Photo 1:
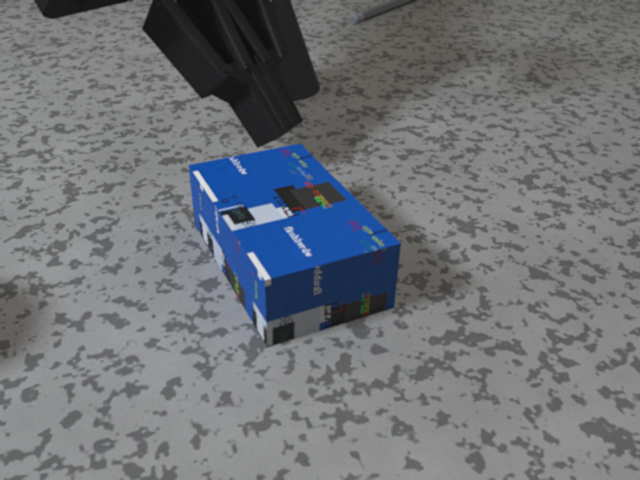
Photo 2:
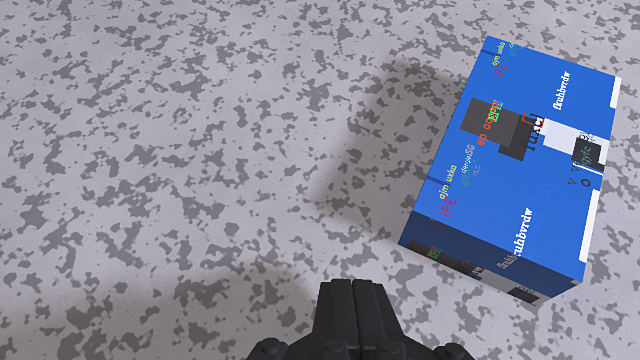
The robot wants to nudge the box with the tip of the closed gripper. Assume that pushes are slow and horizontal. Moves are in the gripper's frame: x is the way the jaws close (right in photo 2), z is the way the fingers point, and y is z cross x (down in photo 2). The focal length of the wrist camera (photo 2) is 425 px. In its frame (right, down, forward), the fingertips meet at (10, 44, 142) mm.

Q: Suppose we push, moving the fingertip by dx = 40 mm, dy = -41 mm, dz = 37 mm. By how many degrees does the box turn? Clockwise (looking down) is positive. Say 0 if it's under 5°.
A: 12
